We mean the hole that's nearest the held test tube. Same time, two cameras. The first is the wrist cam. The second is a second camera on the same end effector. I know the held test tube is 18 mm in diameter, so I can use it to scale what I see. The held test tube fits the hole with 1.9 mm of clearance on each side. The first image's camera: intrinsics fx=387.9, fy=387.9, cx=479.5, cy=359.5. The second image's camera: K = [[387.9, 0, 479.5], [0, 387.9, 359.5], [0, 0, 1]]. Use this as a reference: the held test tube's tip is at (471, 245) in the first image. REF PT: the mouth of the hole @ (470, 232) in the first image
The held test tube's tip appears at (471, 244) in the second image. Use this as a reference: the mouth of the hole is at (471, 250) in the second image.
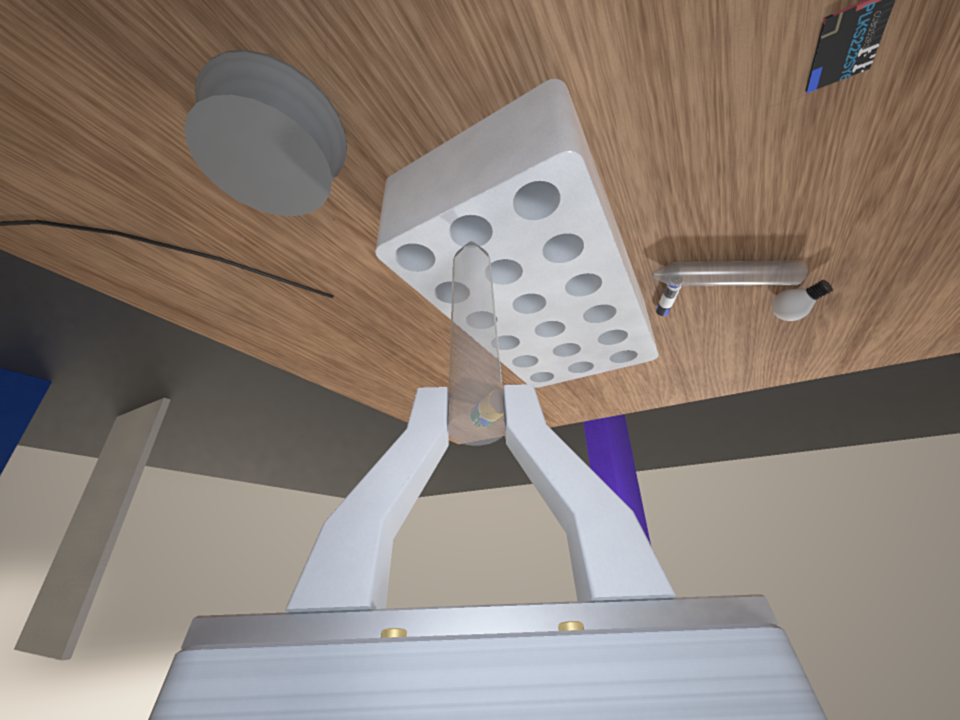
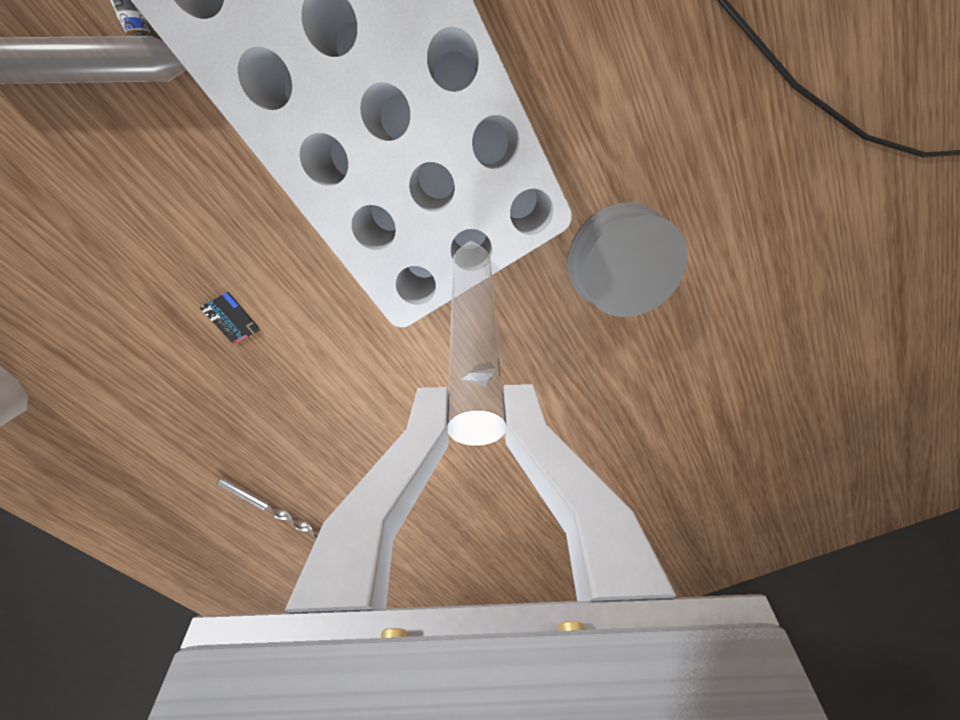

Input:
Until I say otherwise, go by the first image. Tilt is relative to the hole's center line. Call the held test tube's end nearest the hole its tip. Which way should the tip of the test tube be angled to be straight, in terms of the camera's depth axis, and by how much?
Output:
Toward the camera, 16°
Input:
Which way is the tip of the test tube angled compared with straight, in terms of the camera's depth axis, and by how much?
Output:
Away from the camera, 16°
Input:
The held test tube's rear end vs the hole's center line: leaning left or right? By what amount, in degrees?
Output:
1° right
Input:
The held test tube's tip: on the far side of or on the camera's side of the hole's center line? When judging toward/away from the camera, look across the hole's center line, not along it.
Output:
Far side
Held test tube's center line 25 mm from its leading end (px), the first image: (472, 272)
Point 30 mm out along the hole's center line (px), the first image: (471, 279)
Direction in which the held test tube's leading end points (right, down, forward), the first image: [-0.03, -0.72, 0.70]
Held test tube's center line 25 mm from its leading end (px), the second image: (472, 272)
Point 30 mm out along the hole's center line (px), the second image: (473, 266)
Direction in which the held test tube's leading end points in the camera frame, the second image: [-0.03, -0.72, 0.70]
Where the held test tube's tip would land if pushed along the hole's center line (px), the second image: (471, 242)
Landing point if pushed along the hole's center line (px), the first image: (471, 238)
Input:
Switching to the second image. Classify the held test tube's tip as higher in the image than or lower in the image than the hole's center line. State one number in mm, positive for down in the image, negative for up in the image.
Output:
-4.0
